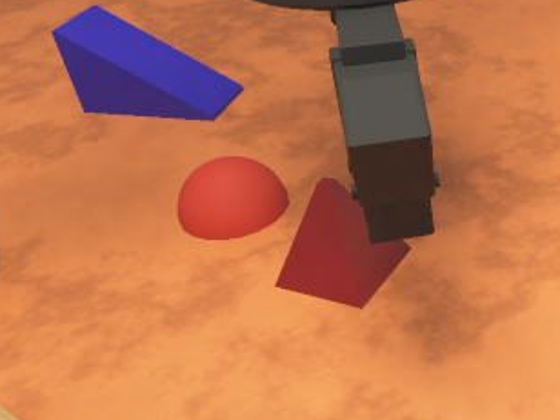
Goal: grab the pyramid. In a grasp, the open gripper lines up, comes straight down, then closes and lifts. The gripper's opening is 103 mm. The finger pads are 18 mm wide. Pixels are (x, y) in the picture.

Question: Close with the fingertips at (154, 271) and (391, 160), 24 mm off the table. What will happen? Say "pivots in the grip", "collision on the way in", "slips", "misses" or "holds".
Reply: slips
